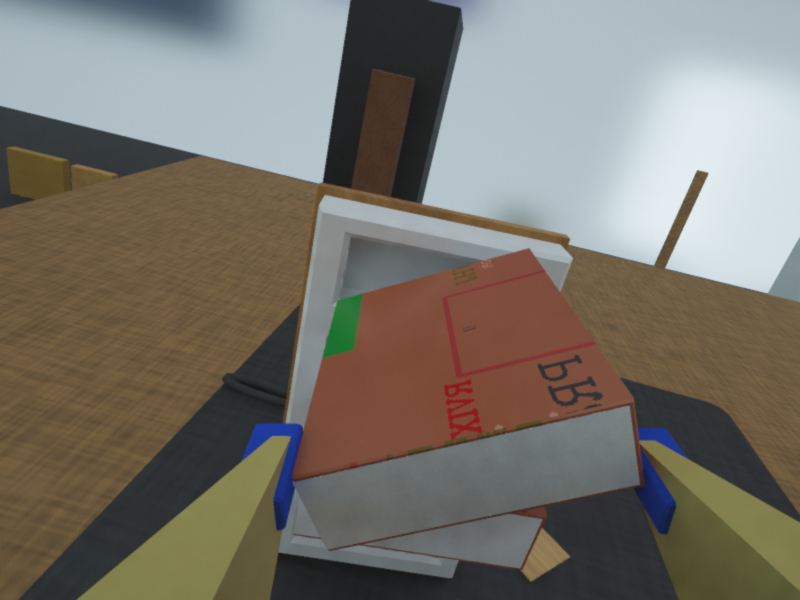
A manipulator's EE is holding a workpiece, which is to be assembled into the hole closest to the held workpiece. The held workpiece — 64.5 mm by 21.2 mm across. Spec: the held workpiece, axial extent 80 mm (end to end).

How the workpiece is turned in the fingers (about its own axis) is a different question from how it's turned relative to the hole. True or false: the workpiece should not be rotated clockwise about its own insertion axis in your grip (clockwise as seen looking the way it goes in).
False
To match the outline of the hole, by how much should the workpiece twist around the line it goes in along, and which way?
Clockwise, 28.8°.
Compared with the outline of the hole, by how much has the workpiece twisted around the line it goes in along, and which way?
Anticlockwise, 28.8°.
